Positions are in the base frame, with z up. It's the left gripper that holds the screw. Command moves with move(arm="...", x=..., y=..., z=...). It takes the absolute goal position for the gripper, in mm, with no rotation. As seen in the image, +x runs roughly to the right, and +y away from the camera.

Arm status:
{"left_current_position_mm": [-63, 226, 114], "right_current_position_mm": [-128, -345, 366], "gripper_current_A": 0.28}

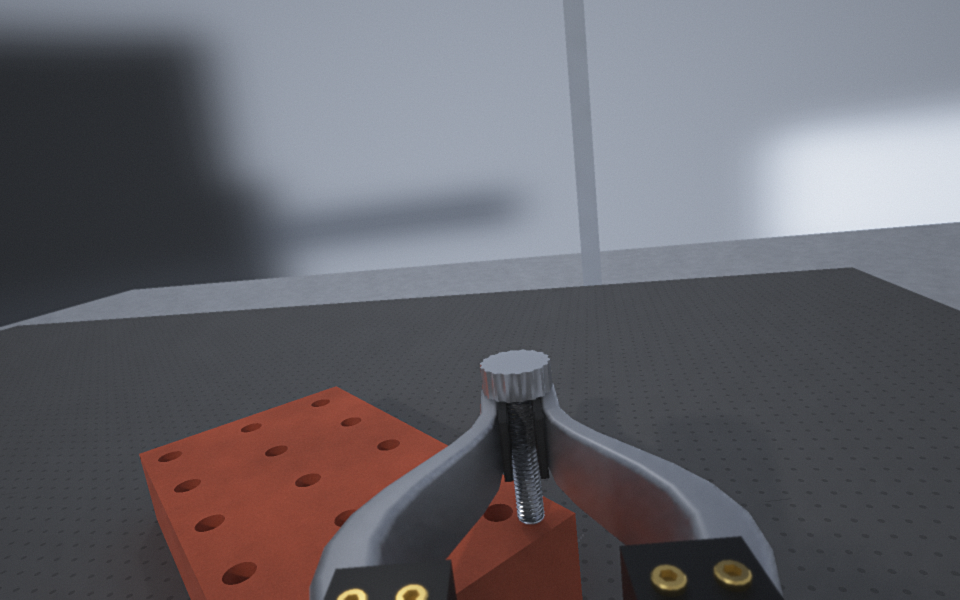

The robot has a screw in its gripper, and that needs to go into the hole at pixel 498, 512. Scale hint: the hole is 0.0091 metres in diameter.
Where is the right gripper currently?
[-128, -345, 366]

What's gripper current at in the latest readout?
0.28 A

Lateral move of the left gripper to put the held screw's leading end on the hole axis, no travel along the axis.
move(arm="left", x=-73, y=232, z=114)

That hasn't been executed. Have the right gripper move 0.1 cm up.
move(arm="right", x=-128, y=-345, z=367)
